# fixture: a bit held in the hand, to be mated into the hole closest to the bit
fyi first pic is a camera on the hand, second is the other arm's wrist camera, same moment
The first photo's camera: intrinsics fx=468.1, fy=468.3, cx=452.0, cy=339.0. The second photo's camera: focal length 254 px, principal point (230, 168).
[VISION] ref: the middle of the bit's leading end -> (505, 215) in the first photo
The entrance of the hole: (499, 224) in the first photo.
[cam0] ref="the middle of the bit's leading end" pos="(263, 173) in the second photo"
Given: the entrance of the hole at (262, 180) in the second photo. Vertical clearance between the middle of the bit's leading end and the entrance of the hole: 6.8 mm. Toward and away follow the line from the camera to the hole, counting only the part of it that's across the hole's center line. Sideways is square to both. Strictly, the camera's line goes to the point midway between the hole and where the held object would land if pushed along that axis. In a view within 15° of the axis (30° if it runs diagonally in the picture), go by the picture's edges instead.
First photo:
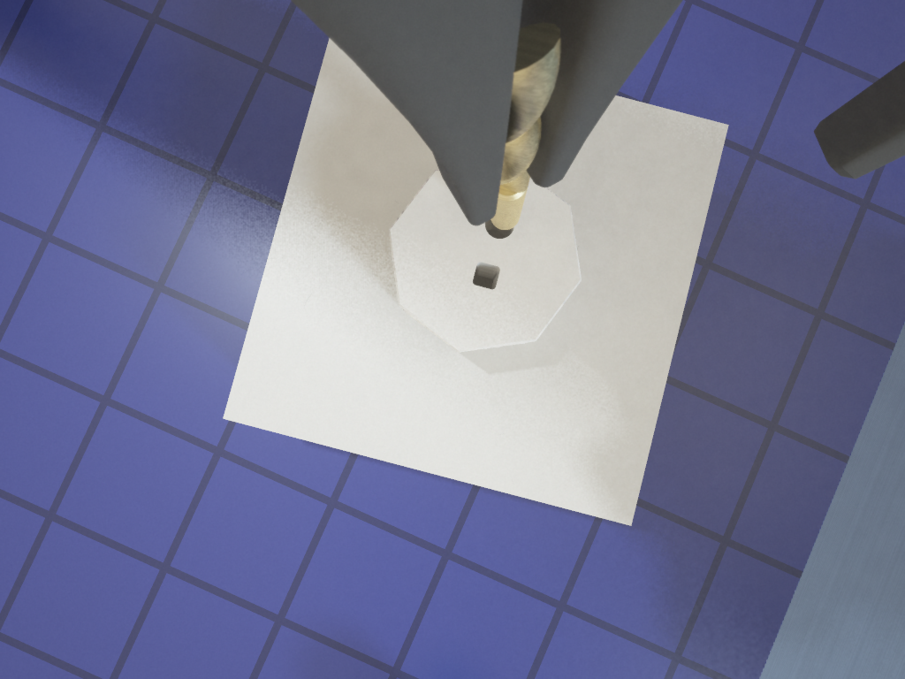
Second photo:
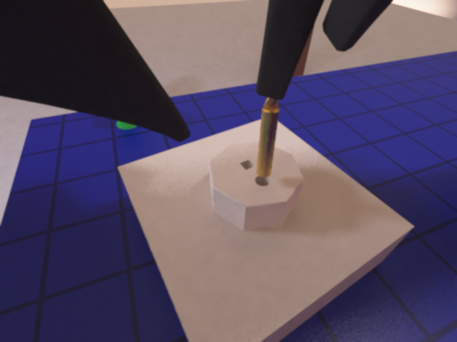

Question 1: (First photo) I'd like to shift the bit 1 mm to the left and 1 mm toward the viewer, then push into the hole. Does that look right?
Not yet. Tilt the bit's upper end 3 deg to the right and 8 deg away from the viewer, pivoting on its leading end. Then make that move, and slide it straight in.
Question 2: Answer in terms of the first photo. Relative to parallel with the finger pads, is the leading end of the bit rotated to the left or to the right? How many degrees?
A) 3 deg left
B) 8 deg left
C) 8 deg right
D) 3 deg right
C
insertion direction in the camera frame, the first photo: [-0.01, 0.04, 1.00]
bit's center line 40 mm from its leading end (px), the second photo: (270, 110)
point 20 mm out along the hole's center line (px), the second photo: (266, 156)
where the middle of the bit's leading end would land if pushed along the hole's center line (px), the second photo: (262, 181)
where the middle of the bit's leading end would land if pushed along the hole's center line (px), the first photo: (502, 222)
